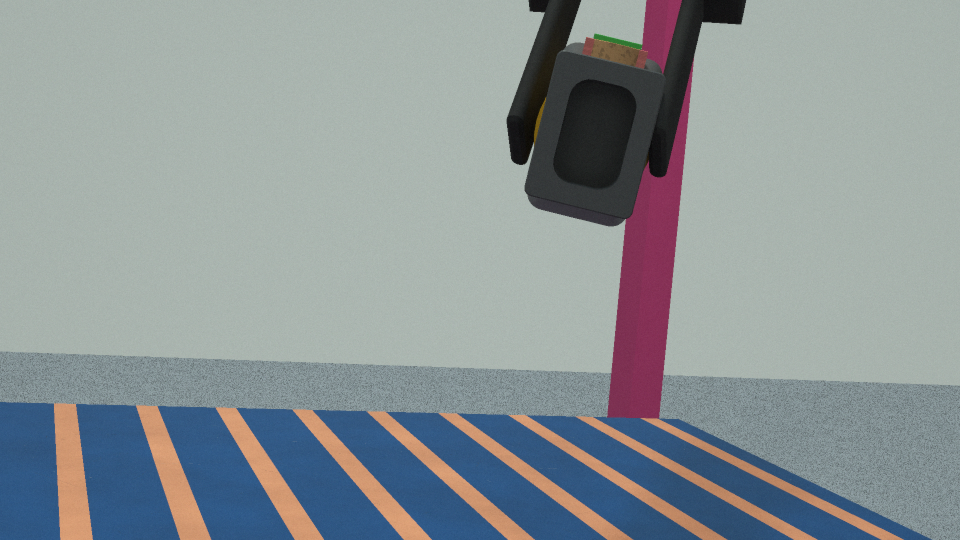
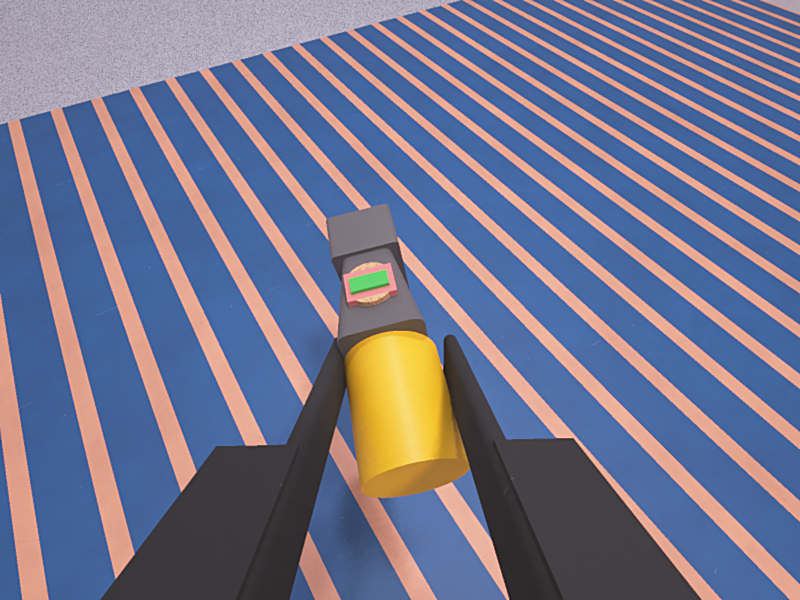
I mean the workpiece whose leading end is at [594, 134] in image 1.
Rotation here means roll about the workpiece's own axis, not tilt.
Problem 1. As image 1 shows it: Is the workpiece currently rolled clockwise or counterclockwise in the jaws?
clockwise
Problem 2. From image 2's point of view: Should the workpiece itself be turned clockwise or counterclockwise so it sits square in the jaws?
clockwise
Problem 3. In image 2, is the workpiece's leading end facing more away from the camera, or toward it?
away
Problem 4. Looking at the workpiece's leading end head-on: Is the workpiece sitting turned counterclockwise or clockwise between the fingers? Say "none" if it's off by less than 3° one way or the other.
clockwise
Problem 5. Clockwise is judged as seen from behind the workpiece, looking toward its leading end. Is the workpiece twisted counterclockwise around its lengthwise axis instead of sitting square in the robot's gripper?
yes
